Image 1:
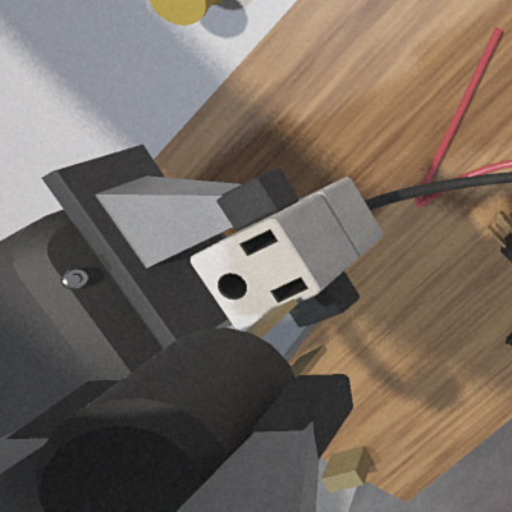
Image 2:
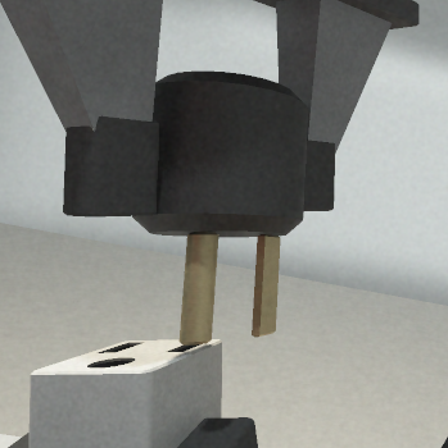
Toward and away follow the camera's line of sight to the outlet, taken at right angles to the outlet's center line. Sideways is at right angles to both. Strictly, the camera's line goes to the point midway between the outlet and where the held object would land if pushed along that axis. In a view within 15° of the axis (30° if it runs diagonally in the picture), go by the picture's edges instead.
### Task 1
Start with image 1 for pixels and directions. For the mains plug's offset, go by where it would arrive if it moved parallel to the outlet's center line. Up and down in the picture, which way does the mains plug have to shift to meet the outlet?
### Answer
Up

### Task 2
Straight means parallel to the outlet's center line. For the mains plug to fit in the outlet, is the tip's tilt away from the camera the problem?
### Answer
Yes
